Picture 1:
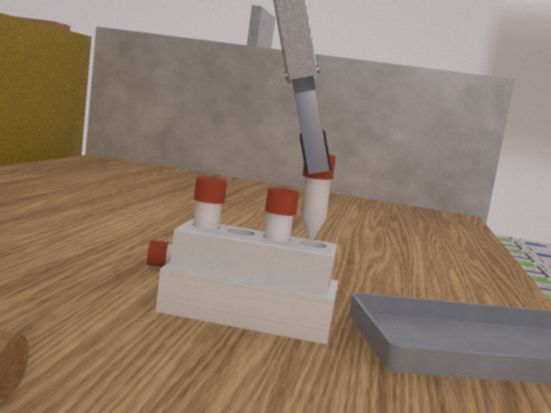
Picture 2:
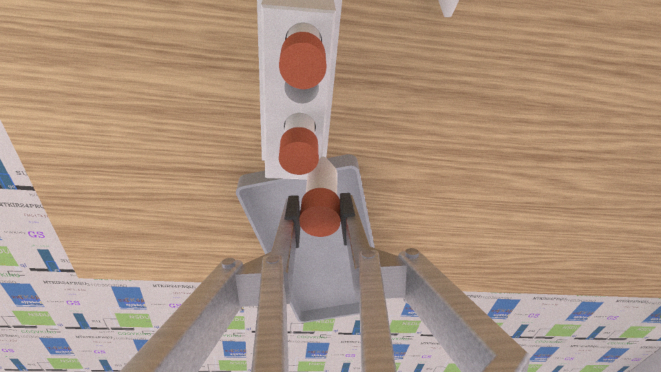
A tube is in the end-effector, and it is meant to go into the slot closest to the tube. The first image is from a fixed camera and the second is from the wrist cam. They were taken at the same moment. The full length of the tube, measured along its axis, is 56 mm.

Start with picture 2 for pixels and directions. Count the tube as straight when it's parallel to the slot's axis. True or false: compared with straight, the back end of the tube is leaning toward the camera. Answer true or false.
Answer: true
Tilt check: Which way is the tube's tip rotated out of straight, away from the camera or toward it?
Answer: The tip is rotated 2.5° away from the camera.
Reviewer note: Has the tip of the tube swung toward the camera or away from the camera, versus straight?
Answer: The tip has swung 2.5° away from the camera.
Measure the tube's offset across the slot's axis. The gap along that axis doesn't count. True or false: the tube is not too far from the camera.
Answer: True
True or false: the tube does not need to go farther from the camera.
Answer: False
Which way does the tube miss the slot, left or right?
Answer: right
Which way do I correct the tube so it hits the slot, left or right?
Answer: left
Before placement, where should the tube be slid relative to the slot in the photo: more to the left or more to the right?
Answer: It should be slid more to the left.
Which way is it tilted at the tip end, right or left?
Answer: right
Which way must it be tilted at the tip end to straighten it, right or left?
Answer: left
